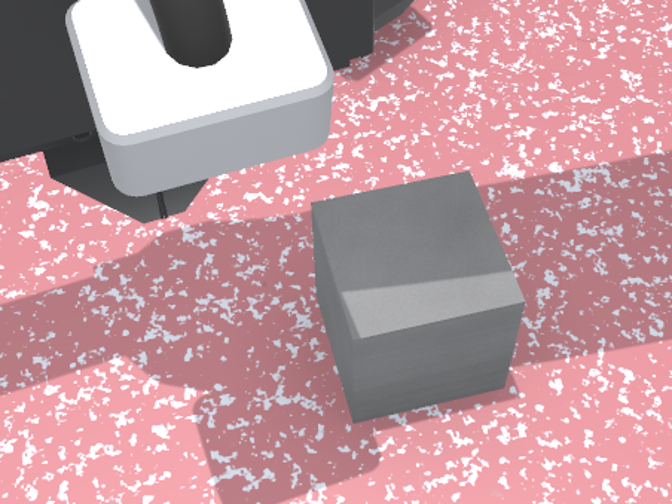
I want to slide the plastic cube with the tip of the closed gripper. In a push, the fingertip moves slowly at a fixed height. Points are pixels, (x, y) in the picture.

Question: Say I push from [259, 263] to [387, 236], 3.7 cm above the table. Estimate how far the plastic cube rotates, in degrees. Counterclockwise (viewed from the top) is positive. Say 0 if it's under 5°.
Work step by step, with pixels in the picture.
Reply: In the picture, it goes mostly right.
The center of mass is at [410, 298]. Projected to the push's height, it's at [412, 277].
The push's line passes above the center of mass.
Pushing right, above the center of mass, turns it clockwise.
Answer: -34
